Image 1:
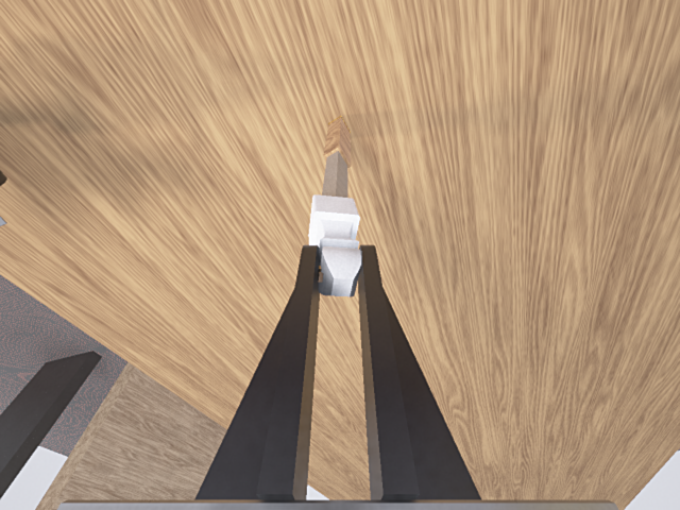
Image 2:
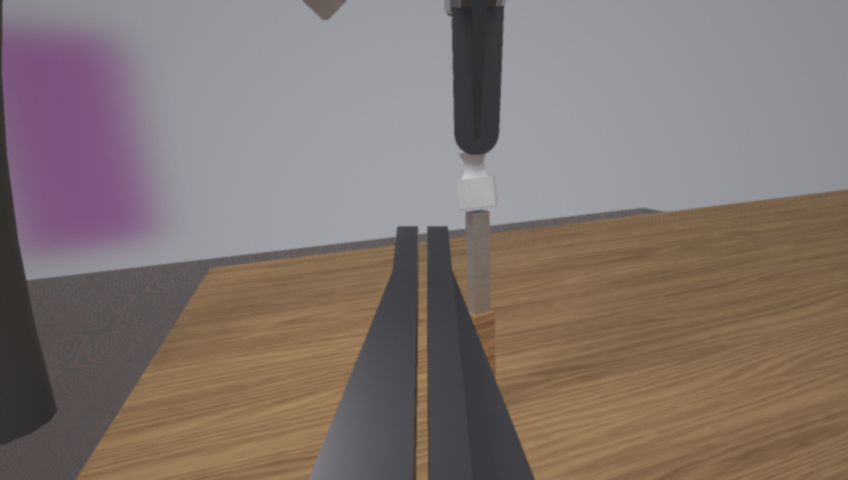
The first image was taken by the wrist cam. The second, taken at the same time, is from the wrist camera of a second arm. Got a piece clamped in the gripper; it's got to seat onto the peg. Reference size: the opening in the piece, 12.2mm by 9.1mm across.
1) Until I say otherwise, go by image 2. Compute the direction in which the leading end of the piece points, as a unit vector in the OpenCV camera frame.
[0.12, 0.99, 0.12]
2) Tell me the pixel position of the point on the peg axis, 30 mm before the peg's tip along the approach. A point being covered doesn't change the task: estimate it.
(476, 158)
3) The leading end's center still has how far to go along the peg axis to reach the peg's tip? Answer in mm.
3 mm
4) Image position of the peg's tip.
(477, 211)
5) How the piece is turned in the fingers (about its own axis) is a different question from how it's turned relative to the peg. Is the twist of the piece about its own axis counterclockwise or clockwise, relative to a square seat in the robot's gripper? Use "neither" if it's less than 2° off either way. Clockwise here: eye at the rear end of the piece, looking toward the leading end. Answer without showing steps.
clockwise
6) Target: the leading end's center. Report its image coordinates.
(478, 207)
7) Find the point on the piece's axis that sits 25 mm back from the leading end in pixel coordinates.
(474, 162)
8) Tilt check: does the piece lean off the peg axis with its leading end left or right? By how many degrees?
right, 5°
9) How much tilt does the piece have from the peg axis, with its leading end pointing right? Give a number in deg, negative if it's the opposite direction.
5
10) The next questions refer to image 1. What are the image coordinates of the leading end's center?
(330, 218)
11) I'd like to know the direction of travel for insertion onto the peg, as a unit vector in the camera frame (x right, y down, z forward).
[0.02, -0.63, 0.78]
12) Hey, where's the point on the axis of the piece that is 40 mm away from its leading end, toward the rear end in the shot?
(339, 272)
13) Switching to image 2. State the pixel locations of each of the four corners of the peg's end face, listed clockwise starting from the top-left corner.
(465, 211), (481, 209), (489, 211), (473, 213)
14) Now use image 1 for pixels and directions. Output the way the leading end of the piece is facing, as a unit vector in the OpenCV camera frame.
[-0.10, -0.56, 0.82]
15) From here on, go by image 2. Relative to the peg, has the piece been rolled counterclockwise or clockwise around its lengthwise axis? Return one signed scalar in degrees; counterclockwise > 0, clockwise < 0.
-39
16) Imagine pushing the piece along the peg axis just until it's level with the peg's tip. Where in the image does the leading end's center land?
(479, 211)
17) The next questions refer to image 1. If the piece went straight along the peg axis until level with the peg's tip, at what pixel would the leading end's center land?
(331, 214)
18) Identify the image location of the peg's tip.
(334, 213)
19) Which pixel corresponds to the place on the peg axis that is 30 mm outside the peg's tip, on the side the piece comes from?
(331, 254)
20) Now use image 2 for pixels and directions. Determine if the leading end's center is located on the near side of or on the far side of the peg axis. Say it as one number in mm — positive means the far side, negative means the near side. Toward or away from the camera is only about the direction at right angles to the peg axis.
-1
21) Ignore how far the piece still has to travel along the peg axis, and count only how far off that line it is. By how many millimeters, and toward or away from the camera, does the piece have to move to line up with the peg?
1 mm away from the camera.
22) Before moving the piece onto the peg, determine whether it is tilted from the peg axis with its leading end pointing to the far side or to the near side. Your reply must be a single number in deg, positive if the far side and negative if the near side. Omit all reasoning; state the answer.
-6
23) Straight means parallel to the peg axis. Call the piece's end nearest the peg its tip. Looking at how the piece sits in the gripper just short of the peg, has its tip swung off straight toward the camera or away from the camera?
Its tip has swung 6° toward the camera.
